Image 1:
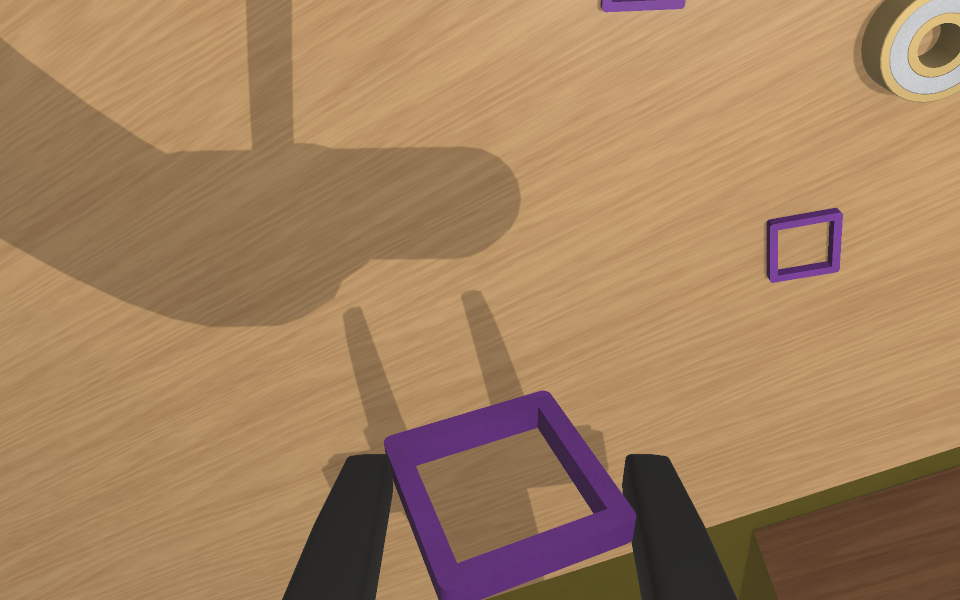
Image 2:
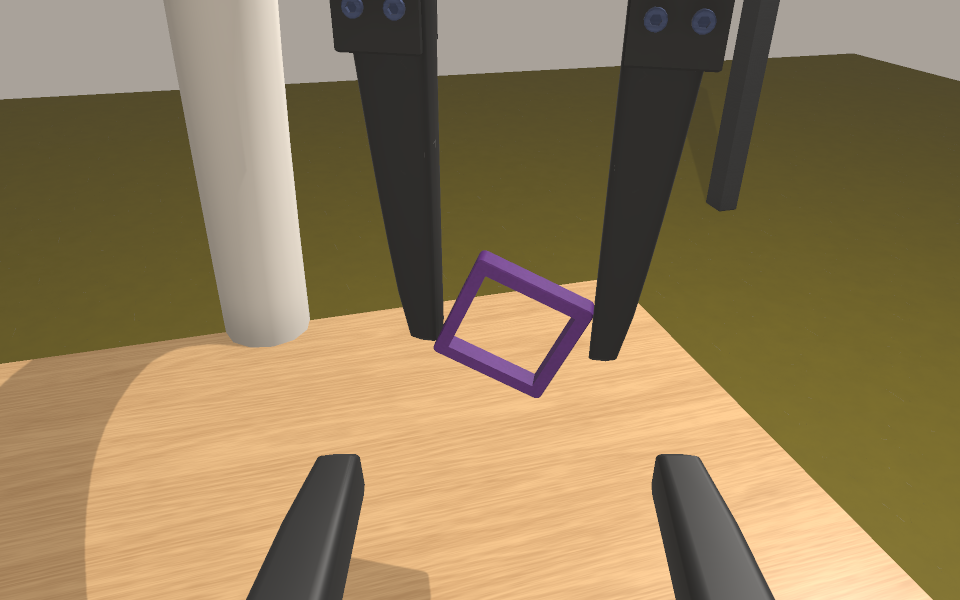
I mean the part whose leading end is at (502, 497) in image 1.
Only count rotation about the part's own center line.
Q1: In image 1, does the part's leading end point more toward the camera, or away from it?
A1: Away
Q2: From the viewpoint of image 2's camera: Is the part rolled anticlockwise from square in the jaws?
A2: No
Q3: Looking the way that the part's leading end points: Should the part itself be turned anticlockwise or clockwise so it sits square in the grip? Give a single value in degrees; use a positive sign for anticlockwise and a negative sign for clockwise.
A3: -23.1
